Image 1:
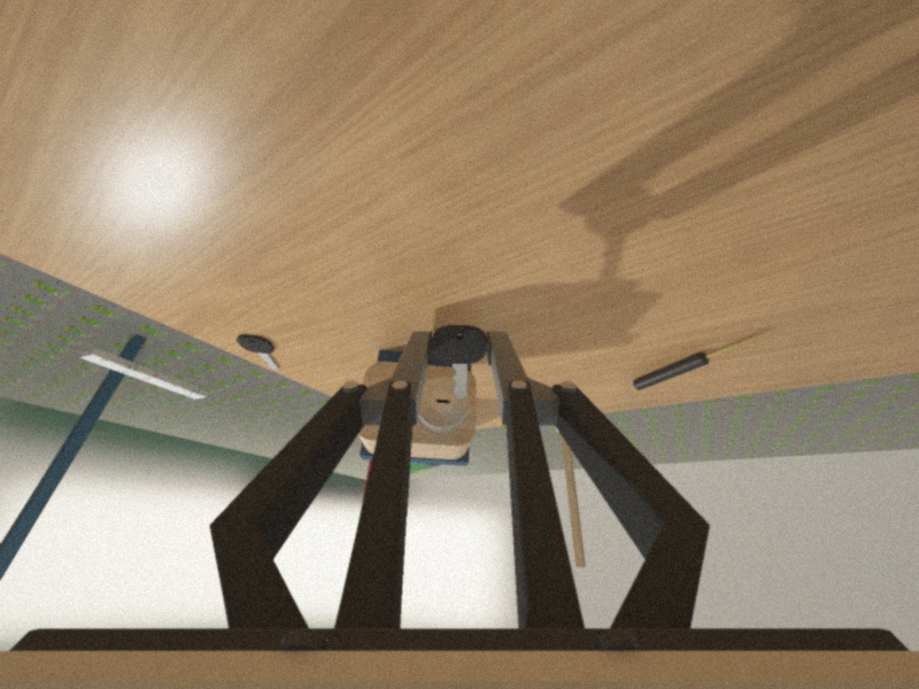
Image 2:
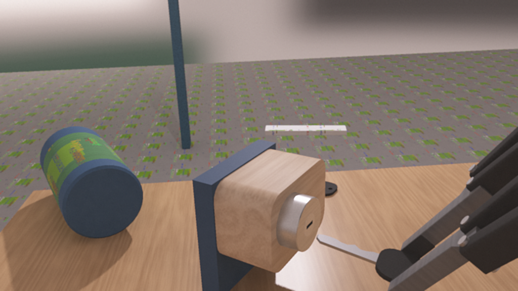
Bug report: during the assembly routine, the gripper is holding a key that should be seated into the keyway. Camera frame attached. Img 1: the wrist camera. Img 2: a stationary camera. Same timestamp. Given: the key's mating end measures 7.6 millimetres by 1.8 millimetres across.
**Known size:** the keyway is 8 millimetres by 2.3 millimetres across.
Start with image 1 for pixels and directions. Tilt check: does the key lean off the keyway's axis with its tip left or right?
right

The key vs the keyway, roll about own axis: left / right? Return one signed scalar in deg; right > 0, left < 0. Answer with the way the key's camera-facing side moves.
1

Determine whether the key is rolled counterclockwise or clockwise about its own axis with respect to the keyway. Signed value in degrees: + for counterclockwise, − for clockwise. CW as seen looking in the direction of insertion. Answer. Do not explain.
1

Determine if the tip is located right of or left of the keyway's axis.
right

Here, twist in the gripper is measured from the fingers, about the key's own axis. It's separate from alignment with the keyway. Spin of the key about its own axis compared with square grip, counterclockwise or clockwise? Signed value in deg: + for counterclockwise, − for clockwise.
-1

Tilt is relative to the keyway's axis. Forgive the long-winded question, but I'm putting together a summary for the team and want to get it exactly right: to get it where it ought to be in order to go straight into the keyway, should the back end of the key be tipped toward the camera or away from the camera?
Toward

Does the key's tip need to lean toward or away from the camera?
It needs to lean away from the camera.

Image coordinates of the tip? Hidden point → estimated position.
[459, 397]

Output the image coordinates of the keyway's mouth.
[442, 401]

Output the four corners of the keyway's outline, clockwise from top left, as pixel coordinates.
[436, 399], [449, 400], [449, 403], [435, 402]

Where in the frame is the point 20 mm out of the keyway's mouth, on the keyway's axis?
[444, 388]

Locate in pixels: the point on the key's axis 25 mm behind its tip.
[459, 371]

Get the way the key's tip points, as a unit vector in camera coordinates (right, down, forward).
[0.00, 0.64, 0.77]

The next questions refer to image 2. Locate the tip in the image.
[317, 236]

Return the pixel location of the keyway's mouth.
[309, 224]

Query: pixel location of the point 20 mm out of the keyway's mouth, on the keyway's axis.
[342, 234]

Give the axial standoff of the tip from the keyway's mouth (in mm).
9

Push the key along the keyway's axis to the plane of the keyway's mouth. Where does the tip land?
[302, 232]

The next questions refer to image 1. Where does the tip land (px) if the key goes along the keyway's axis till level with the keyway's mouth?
[457, 402]

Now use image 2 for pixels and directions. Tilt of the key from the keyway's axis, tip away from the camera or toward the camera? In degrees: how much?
10° toward
